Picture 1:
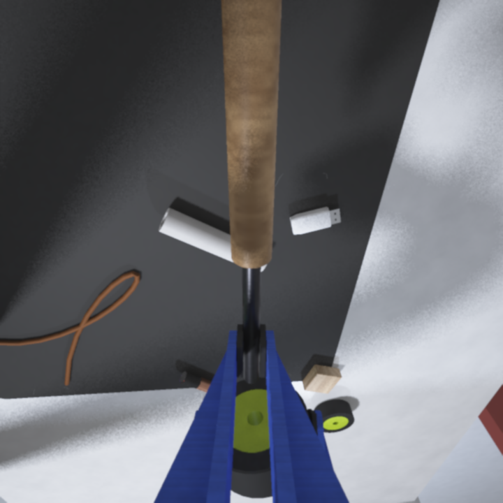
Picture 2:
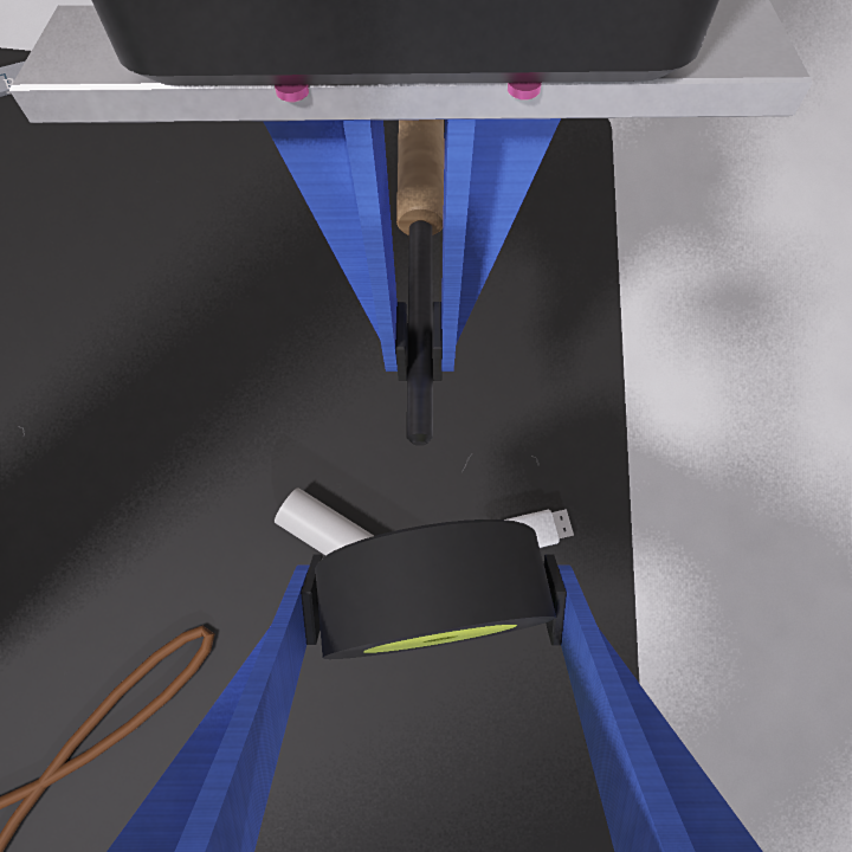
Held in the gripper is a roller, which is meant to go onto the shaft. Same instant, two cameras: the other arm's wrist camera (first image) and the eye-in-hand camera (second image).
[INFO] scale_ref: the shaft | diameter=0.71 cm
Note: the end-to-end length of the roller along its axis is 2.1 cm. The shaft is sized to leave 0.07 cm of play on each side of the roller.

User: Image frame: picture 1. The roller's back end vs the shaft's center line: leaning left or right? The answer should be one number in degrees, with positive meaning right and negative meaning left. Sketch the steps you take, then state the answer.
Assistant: Leading end at [255, 418]
20 mm back along its center line: [260, 442]
If it were straight, that would be at [254, 439]
The difference has a component of 6.0 px right
At about 1.85 px/mm, that's 6.0 / 1.85 = 3.2 mm
Its back end leans asin(3.2 / 20) = 9° that way, so its leading end points left
=> 9

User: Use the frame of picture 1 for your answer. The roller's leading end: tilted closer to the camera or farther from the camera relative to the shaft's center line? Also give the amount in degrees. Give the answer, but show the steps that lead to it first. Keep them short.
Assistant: Leading end at [255, 418]
20 mm back along its center line: [260, 442]
If it were straight, that would be at [254, 439]
The difference has a component of 3.4 px closer to the camera
At about 1.86 px/mm, that's 3.4 / 1.86 = 1.8 mm
Its back end leans asin(1.8 / 20) = 5° that way, so its leading end points farther from the camera
=> 5 degrees farther

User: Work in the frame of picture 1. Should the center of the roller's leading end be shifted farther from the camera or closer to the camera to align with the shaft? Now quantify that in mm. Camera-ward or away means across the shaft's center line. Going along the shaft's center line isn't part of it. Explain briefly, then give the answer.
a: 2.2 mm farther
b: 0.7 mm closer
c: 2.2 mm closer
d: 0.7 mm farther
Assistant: Picture 1: leading end at [255, 418], shaft at [251, 379]
Picture 2: leading end at [426, 551], shaft at [419, 443]
Let g be the gap along the axis, d the offset away from picture 1's camera, and s the offset to the right in picture 1
s ≈ 1.9 mm
In picture 1 it looks 18.5 mm out along the axis: 0.59 g - 0.8 d + 0.01 s = 18.5
In picture 2 it looks 26.6 mm out along the axis: 0.96 g + 0.28 d - 0.01 s = 26.6
Solving: g = 28.4 mm, d = -2.2 mm
=> a
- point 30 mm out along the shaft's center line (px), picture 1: [251, 416]
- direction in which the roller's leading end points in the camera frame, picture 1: [-0.16, -0.87, -0.46]
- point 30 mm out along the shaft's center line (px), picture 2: [419, 558]
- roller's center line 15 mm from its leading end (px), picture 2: [436, 613]
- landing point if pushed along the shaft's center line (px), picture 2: [426, 441]
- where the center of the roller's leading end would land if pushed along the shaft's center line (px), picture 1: [255, 383]

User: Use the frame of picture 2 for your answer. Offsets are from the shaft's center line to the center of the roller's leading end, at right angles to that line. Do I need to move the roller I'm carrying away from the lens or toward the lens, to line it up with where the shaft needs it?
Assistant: I need to move it away from the lens.

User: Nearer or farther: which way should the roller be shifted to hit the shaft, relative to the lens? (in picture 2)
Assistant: Farther
